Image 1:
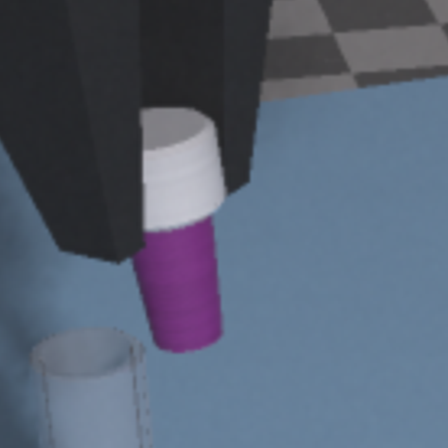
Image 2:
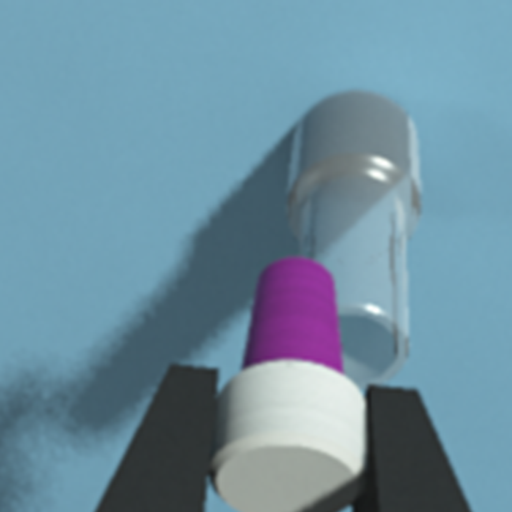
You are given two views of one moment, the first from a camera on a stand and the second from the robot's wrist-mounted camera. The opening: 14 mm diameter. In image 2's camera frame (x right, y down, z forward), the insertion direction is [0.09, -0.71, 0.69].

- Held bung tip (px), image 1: x=188, y=336
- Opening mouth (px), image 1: x=86, y=352
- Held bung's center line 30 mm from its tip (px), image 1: x=154, y=148
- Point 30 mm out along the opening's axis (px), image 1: x=66, y=165
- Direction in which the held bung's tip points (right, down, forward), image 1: [0.10, 0.81, 0.57]
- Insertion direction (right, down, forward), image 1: [0.01, 0.81, 0.59]
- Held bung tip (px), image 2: x=295, y=286
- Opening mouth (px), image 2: x=349, y=350
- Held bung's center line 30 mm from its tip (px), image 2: x=287, y=466
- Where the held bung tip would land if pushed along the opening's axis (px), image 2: x=296, y=276
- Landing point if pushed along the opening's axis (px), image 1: x=189, y=348

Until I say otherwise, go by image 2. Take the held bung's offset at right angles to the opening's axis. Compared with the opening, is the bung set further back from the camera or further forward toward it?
Further forward

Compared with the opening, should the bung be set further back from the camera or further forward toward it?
Further back

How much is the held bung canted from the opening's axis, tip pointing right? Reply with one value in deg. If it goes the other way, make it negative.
-1.7

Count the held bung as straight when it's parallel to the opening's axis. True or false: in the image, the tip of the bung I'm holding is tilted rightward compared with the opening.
False

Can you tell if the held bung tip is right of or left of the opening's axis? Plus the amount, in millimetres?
Left, 8.1 mm

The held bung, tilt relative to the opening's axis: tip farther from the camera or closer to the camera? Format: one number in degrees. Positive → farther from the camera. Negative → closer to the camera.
-5.2

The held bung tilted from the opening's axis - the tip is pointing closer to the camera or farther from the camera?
Closer
